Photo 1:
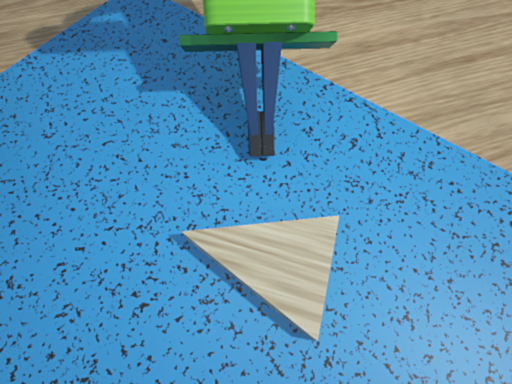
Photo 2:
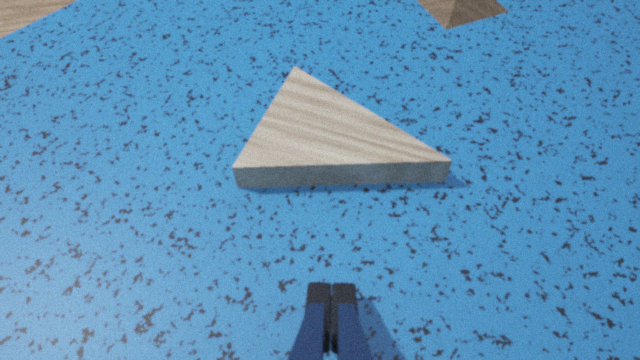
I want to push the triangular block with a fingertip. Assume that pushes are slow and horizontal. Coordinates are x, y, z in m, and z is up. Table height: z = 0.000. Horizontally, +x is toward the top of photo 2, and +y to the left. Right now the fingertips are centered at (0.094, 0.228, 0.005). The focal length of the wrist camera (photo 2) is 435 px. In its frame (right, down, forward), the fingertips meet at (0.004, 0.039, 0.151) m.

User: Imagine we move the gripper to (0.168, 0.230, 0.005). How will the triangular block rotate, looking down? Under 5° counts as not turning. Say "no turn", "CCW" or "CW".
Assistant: no turn

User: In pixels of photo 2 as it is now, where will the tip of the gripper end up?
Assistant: (324, 134)

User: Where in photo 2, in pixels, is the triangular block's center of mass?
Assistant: (324, 138)
